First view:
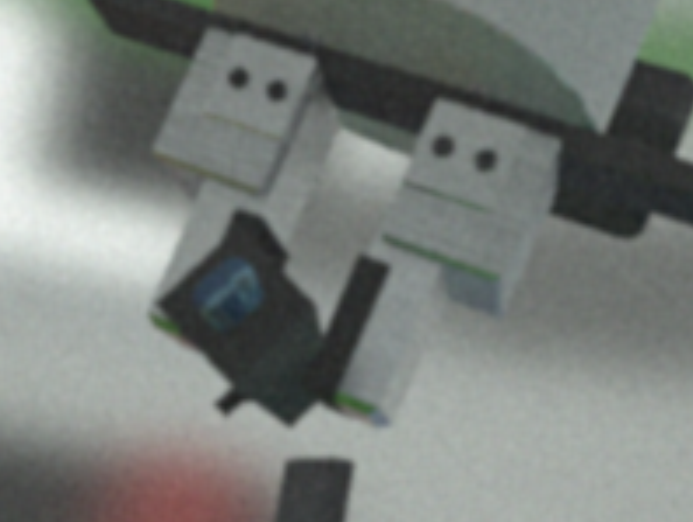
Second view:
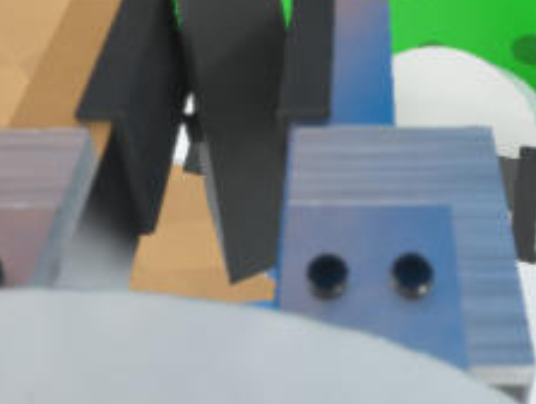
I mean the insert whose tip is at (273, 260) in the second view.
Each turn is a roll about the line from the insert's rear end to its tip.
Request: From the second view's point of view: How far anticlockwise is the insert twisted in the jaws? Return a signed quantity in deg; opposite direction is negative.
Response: +23
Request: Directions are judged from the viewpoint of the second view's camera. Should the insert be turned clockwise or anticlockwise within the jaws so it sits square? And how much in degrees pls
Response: Clockwise, 23°
